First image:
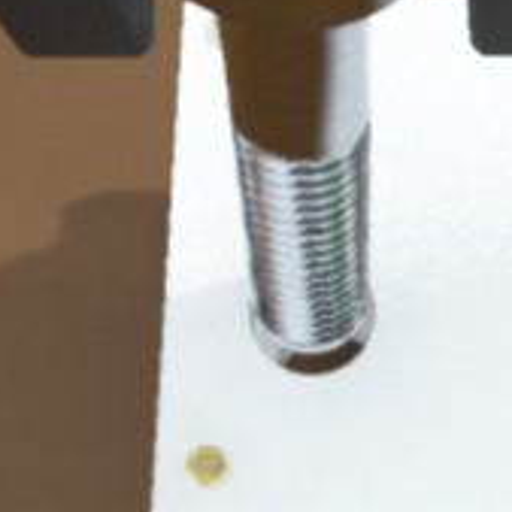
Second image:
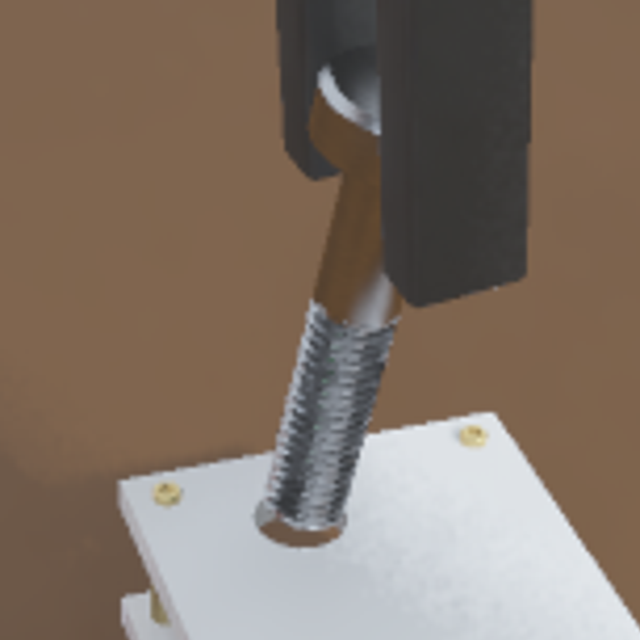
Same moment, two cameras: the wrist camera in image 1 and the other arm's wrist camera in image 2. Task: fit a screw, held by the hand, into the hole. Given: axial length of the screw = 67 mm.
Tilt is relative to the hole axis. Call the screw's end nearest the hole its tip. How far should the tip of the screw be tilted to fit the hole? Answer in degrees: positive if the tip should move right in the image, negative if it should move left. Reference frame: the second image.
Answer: +9°
